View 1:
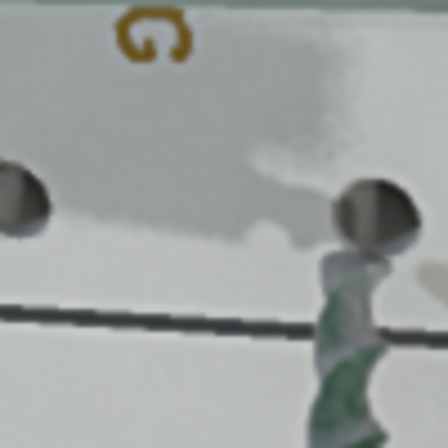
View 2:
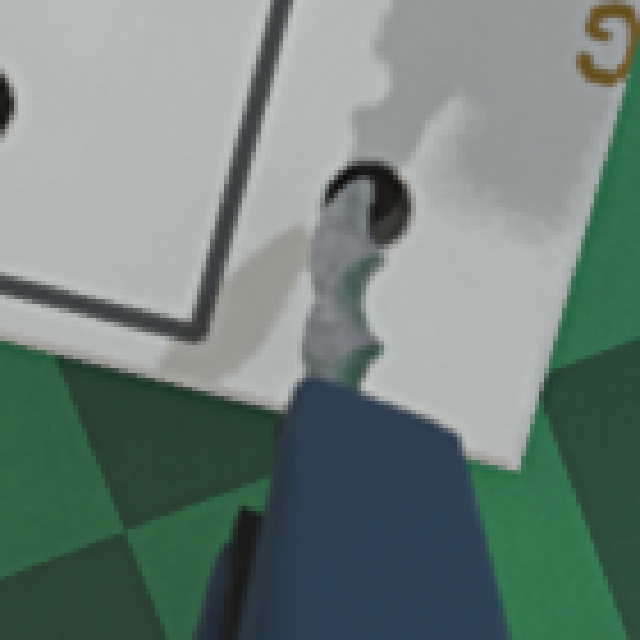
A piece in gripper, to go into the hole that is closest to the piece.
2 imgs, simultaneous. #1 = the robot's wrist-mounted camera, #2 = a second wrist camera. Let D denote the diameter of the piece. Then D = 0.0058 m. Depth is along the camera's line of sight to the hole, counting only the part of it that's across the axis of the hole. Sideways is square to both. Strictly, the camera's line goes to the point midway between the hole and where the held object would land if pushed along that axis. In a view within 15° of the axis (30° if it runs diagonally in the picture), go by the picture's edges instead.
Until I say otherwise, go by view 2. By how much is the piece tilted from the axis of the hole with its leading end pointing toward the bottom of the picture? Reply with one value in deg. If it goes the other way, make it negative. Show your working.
Leading end at (350, 208)
20 mm back along its center line: (344, 324)
If it were straight, that would be at (357, 243)
The difference has a component of 82.4 px toward the bottom of the picture
At about 14.26 px/mm, that's 82.4 / 14.26 = 5.8 mm
Its tail end leans asin(5.8 / 20) = 17° that way, so its leading end points toward the top of the picture
Answer: -17
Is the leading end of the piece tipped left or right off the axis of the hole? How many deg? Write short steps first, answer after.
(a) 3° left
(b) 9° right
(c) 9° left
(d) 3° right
Leading end at (350, 208)
20 mm back along its center line: (344, 324)
If it were straight, that would be at (357, 243)
The difference has a component of 12.4 px left
At about 14.29 px/mm, that's 12.4 / 14.29 = 0.9 mm
Its tail end leans asin(0.9 / 20) = 3° that way, so its leading end points right
Answer: d
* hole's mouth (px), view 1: (377, 220)
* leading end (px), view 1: (356, 264)
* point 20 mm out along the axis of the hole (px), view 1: (295, 335)
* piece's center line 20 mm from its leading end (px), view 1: (350, 377)
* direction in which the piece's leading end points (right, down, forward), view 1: [0.02, -0.47, 0.88]
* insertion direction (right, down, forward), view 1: [0.31, -0.50, 0.81]
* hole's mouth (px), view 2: (366, 207)
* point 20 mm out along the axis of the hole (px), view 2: (374, 241)
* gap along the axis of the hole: 5.0 mm
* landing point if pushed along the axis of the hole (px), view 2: (349, 200)
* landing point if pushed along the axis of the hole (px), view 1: (376, 237)
